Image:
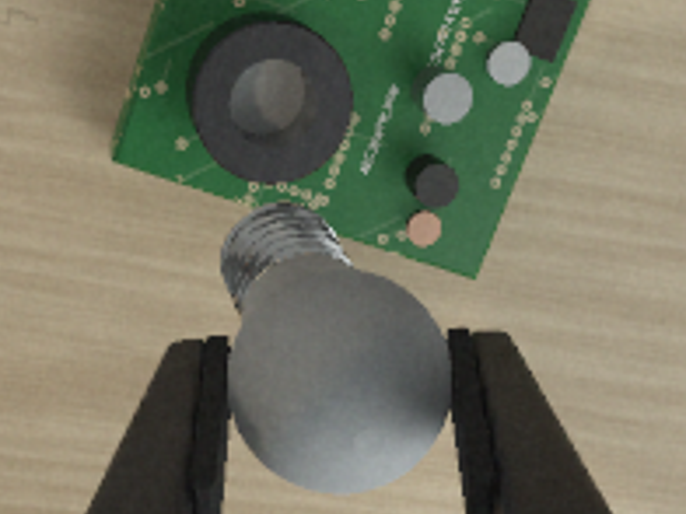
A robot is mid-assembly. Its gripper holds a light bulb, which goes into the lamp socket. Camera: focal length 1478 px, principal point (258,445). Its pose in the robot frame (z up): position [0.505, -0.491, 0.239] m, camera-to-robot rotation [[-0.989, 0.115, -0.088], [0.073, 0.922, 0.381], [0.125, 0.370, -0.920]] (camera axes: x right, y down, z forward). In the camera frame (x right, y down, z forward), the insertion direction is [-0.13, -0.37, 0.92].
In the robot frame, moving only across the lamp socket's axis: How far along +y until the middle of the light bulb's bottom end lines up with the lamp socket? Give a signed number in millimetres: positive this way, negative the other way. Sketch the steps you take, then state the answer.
Move right ≈ 9.2 mm, along [-1.00, 0.07, 0.00]
Move down in the image ≈ -3.4 mm, along [0.07, 1.00, 0.00]
y: 9.2 × 0.07 + -3.4 × 1.0 = -2.8 mm
Final answer: -2.8
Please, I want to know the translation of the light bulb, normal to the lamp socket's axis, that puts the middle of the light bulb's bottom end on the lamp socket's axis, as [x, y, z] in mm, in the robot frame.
[-9.5, -2.7, 0.0]
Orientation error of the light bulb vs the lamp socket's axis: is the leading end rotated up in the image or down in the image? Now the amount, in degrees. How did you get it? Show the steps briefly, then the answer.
Leading end at (277,253)
30 mm back along its center line: (355,415)
If it were straight, that would be at (328,347)
The difference has a component of 72.8 px down in the image
At about 11.55 px/mm, that's 72.8 / 11.55 = 6.3 mm
Its rear end leans asin(6.3 / 30) = 12° that way, so its leading end points up in the image
Final answer: Up, 12°
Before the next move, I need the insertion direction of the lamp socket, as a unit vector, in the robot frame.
[0.00, 0.00, -1.00]
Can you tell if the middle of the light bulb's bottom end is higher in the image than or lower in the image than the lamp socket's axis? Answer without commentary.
Lower
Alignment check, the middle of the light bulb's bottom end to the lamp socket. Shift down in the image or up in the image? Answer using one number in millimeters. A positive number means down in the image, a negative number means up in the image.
-3.4
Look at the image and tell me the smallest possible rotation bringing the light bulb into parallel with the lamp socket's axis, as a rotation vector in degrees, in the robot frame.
[12, 4, 0]
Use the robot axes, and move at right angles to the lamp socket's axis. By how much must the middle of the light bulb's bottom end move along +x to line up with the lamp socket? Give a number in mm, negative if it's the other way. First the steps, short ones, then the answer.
Move right ≈ 9.2 mm, along [-1.00, 0.07, 0.00]
Move down in the image ≈ -3.4 mm, along [0.07, 1.00, 0.00]
x: 9.2 × -1.0 + -3.4 × 0.07 = -9.4 mm
Final answer: -9.4
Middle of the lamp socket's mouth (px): (273,104)
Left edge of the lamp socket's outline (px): (229,105)
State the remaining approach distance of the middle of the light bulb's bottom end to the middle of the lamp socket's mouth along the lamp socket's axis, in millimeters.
Unclear from nearly end-on: probably 58 to 80 mm. A side view would settle it.
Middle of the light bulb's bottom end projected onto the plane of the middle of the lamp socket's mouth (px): (209,130)
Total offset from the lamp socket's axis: 9.9 mm
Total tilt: 13°
